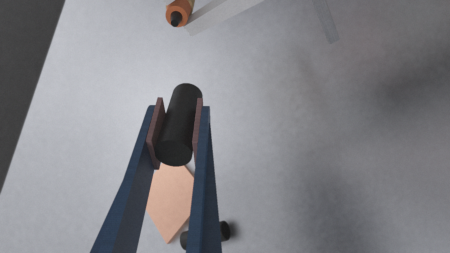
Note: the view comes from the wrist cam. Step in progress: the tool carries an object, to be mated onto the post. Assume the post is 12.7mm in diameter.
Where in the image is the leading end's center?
(187, 95)
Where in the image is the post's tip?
(174, 23)
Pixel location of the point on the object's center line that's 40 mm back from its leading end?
(174, 149)
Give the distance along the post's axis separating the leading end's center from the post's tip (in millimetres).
20.1 mm
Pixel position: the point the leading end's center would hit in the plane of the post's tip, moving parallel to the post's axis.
(191, 73)
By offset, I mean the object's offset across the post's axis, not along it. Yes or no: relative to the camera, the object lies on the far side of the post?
Yes
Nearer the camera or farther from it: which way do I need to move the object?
Nearer the camera.
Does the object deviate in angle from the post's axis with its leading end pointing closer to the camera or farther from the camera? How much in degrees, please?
farther, 5 degrees
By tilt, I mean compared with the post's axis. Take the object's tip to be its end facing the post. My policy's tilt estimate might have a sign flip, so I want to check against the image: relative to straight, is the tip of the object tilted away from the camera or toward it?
The tip is tilted away from the camera.
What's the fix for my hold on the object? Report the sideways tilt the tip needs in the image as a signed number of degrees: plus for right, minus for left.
-3°
